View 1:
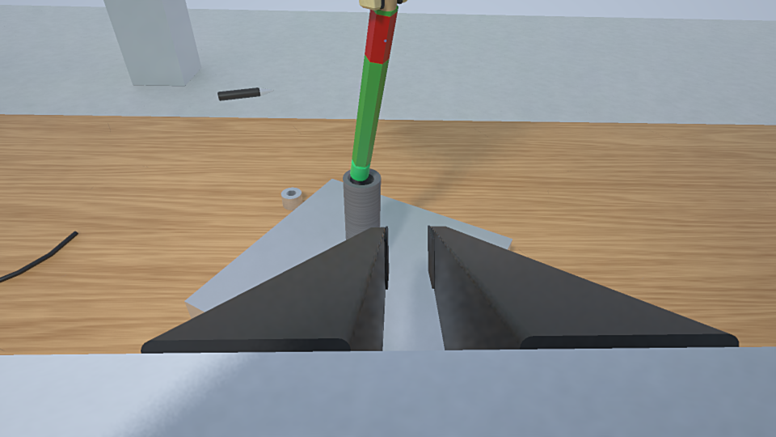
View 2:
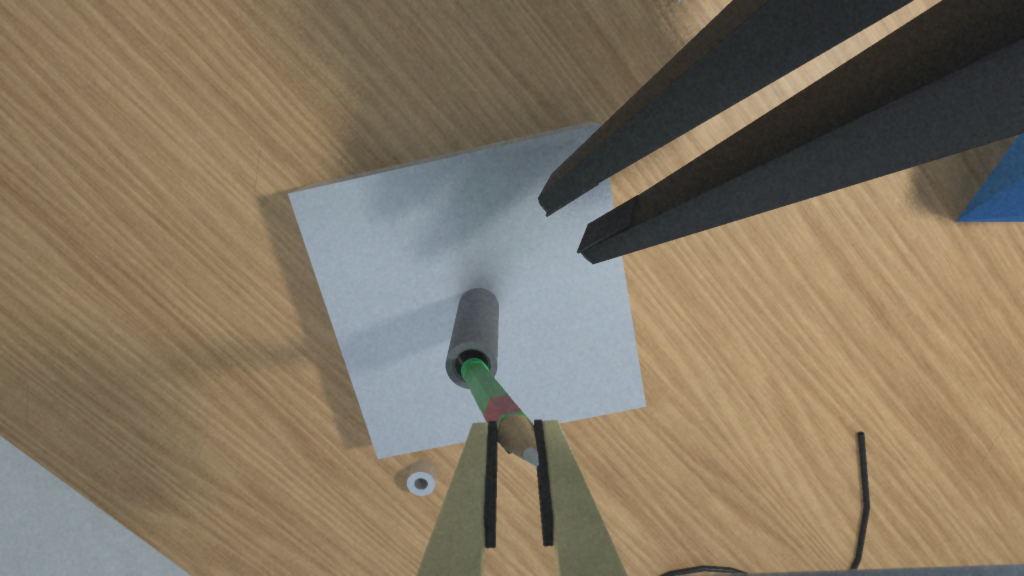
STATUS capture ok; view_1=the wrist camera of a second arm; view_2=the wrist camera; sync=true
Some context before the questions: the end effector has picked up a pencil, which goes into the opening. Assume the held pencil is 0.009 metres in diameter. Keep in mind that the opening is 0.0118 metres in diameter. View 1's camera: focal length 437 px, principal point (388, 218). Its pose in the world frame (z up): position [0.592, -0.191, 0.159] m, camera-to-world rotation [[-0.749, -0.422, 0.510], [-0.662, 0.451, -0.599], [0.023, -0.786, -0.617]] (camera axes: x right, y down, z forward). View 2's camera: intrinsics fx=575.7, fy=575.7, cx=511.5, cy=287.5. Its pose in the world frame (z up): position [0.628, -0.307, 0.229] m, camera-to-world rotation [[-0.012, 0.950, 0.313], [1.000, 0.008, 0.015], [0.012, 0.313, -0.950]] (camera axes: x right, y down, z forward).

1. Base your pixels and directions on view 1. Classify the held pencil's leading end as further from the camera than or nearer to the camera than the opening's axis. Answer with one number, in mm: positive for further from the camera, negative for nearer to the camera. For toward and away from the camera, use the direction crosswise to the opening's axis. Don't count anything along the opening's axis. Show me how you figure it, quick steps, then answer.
View 1: leading end at (359, 174), opening at (361, 177)
View 2: leading end at (473, 370), opening at (471, 365)
Let g be the gap along the axis, d the offset away from view 1's camera, and s the offset to the right in view 1
s ≈ -1.3 mm
In view 1 it looks 1.2 mm out along the axis: 0.84 g + 0.54 d = 1.2
In view 2 it looks 0.9 mm across the axis (right is positive): -0.62 d - 0.79 s = 0.9
Solving: g = 1.3 mm, d = 0.2 mm
So: 0.2
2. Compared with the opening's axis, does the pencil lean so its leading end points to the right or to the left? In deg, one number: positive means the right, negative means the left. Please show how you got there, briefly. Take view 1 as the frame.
Leading end at (359, 174)
50 mm back along its center line: (371, 94)
If it were straight, that would be at (357, 71)
The difference has a component of 13.5 px to the right
At about 2.5 px/mm, that's 13.5 / 2.5 = 5.4 mm
Its back end leans asin(5.4 / 50) = 6° that way, so its leading end points to the left
So: -6
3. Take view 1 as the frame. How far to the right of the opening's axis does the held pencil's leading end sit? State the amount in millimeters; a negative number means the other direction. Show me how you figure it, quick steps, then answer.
Leading end at (359, 174), opening at (361, 177)
Gap along the axis ≈ 1.3 mm
Pushed straight in, it lands at (359, 177)
Its miss has a component of 2.6 px to the left
Scale that way ≈ 2.07 px/mm
Offset = 2.6 / 2.07 = 1.3 mm
So: -1.3
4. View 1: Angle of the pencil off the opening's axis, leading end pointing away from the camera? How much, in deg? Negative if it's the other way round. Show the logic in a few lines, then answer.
If it were straight, the pencil would be seen about 58° from end-on
It's seen about 39° from end-on
Its back end leans 58 - 39 = 19° nearer to the camera, so its leading end points further from the camera
So: 19
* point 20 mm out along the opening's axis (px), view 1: (361, 140)
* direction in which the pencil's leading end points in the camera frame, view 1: [-0.15, 0.54, 0.83]
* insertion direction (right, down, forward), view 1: [-0.02, 0.79, 0.62]
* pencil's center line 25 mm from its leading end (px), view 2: (481, 382)
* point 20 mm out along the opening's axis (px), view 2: (468, 393)
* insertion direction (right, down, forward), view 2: [-0.01, -0.31, 0.95]
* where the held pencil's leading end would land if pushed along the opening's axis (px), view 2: (473, 368)
